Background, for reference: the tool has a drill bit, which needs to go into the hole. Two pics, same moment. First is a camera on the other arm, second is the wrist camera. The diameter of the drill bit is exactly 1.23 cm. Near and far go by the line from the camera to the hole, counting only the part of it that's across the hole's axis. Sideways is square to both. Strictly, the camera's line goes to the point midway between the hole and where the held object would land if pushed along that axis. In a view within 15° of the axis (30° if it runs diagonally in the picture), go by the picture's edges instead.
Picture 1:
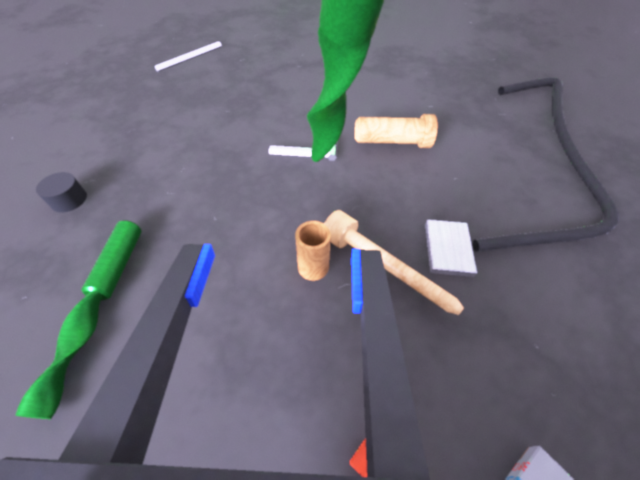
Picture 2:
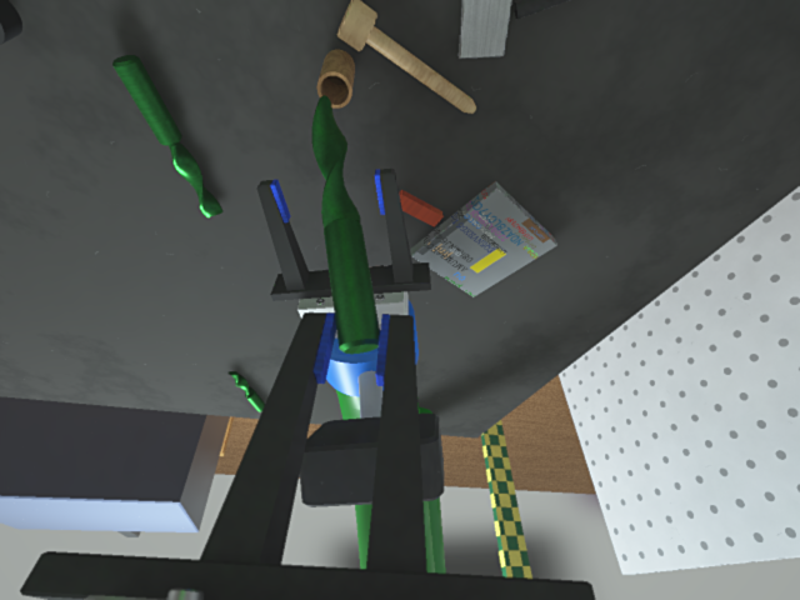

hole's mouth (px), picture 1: (313,234)
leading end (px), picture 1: (319,147)
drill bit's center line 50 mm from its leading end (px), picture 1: (346,27)
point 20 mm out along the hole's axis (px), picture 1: (312,204)
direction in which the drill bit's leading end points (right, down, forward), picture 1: [-0.11, 0.28, 0.95]
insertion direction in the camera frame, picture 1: [0.00, 0.60, 0.80]
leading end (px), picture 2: (324,109)
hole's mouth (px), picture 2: (334,90)
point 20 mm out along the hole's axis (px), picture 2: (330,110)
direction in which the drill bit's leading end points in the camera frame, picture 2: [-0.18, -0.92, 0.34]
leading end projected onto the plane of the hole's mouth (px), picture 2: (334,67)
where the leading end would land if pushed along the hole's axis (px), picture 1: (319,218)
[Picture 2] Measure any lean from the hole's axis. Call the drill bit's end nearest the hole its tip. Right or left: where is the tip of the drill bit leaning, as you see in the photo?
left
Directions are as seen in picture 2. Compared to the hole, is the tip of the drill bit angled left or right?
Left.
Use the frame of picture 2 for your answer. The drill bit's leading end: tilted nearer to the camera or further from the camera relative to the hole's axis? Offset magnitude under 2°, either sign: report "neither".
nearer
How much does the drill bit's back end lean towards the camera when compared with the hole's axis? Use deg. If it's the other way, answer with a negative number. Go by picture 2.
-14.8
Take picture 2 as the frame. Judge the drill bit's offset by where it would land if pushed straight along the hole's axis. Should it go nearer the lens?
No
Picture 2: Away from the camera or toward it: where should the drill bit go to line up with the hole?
Away from it
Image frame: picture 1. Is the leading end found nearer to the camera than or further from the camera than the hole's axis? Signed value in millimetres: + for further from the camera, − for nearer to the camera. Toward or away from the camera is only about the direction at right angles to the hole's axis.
9.2
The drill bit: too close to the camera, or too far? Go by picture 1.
Too far
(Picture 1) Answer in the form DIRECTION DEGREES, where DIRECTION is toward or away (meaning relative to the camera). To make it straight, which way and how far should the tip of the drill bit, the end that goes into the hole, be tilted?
toward 20.3
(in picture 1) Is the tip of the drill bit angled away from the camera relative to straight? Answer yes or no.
yes
